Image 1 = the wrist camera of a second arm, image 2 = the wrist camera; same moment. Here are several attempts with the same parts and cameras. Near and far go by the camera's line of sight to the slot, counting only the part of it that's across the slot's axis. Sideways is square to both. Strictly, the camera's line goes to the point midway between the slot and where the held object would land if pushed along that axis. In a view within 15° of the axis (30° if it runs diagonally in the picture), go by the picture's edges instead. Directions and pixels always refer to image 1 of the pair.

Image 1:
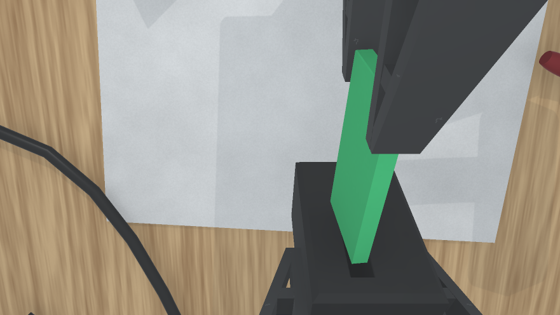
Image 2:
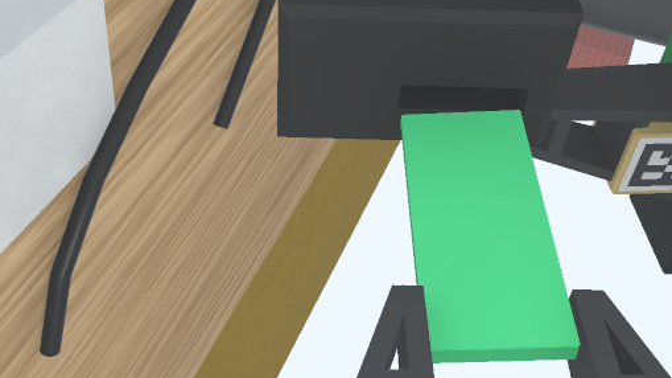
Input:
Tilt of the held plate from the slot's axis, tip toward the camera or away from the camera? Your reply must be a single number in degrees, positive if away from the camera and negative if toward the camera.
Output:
0

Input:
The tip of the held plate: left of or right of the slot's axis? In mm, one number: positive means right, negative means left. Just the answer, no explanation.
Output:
-2

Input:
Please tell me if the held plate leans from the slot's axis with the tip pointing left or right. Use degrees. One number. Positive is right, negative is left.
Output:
0

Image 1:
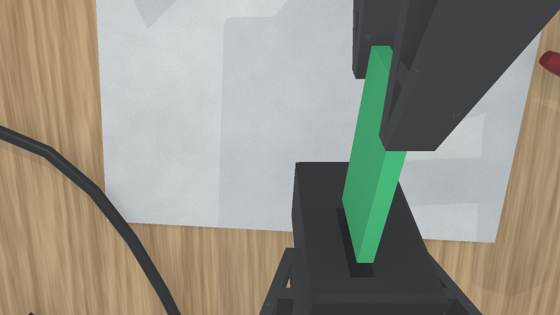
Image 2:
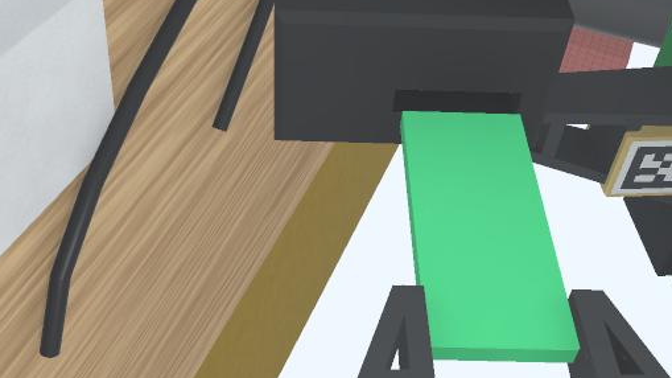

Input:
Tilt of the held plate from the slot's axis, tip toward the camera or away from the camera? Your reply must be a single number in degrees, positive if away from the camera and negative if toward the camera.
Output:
0

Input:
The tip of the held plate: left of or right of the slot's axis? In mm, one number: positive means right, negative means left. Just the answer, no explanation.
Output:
0

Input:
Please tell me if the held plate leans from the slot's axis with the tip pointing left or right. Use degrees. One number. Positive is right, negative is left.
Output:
0

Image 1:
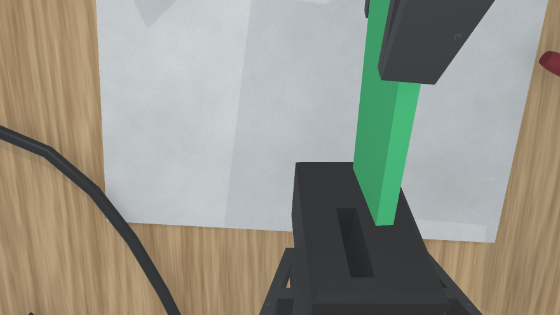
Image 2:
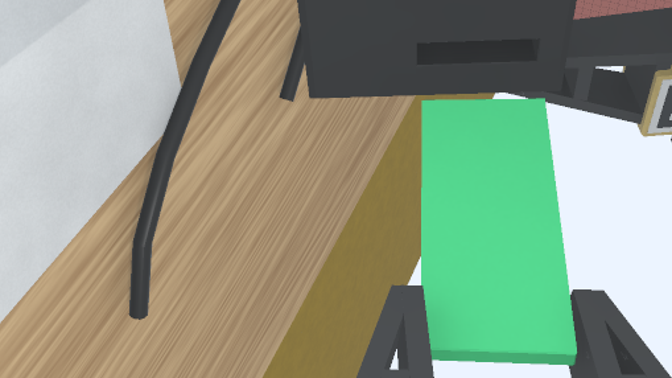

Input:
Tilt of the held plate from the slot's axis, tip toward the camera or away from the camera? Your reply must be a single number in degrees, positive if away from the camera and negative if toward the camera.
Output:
-2

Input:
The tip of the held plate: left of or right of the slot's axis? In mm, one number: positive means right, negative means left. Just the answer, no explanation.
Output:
1

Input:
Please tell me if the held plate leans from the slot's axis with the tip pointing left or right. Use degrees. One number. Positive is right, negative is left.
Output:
4

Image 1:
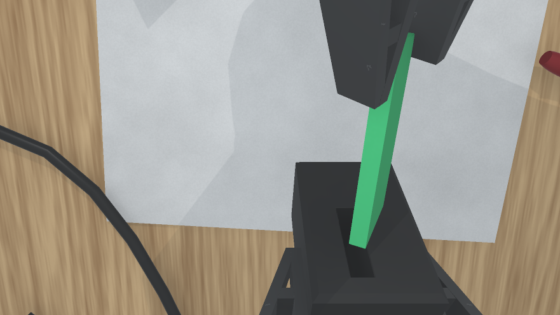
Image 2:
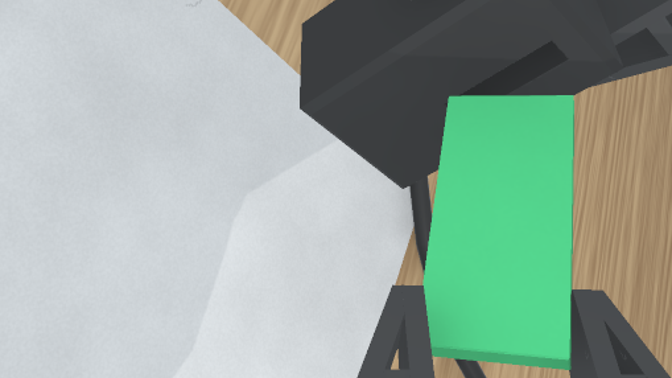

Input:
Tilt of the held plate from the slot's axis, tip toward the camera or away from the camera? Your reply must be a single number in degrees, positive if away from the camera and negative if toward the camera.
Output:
-14

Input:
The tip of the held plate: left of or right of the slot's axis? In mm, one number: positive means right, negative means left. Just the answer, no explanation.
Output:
2

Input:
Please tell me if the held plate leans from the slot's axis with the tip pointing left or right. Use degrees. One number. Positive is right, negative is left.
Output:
4

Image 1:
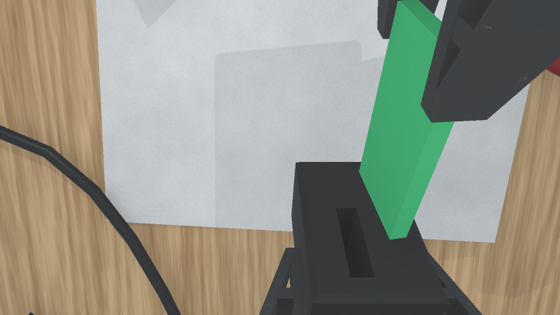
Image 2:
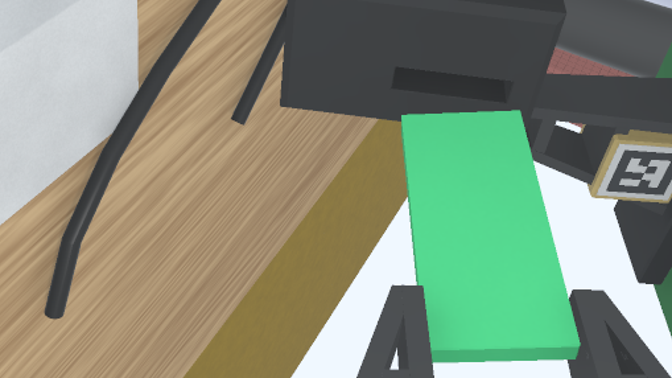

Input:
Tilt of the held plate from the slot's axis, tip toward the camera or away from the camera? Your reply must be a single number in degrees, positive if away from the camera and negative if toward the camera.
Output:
5

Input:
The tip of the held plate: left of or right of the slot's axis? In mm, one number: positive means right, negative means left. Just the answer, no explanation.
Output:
4

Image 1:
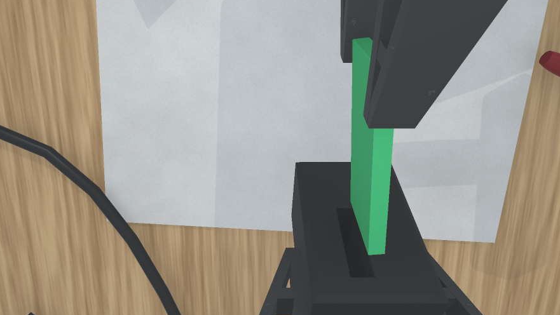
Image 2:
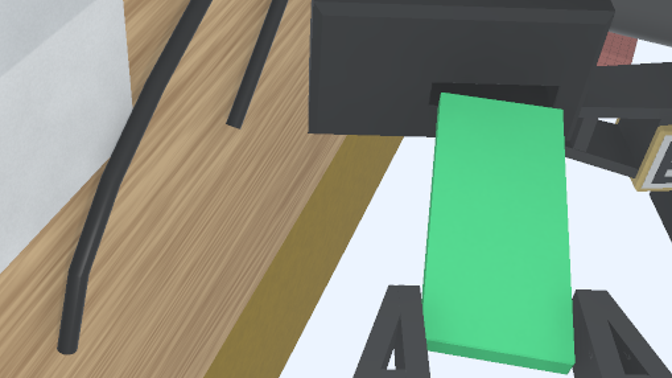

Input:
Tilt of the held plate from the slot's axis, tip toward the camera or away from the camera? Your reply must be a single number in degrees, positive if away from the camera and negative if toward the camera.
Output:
-6

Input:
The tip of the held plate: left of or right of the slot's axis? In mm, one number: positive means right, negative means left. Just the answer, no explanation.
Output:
2

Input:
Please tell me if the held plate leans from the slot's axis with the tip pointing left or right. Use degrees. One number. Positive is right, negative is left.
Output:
9
